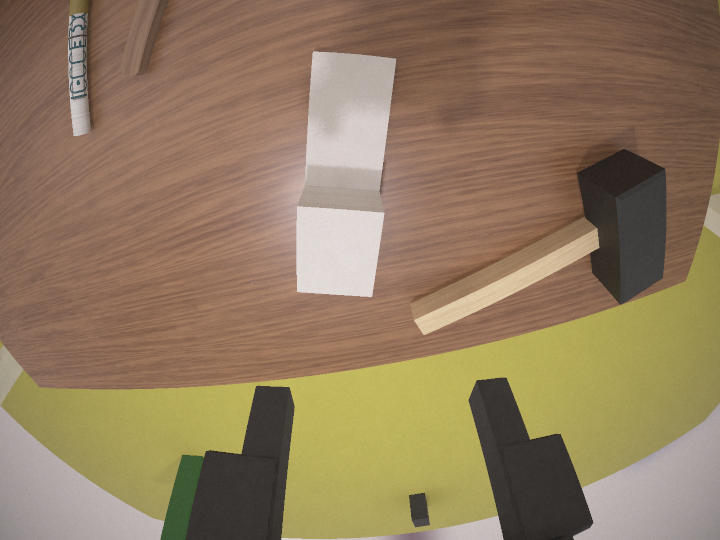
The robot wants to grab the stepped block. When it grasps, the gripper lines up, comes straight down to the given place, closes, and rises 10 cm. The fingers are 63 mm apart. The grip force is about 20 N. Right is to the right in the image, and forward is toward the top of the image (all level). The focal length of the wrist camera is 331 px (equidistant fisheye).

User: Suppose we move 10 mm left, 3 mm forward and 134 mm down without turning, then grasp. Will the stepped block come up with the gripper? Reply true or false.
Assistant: false

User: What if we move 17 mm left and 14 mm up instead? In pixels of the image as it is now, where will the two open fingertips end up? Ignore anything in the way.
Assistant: [237, 426] and [431, 426]

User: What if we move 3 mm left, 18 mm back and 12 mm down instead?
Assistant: [294, 396] and [447, 392]

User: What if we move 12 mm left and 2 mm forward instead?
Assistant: [258, 391] and [440, 389]

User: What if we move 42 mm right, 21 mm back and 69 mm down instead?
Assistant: [392, 310] and [499, 306]
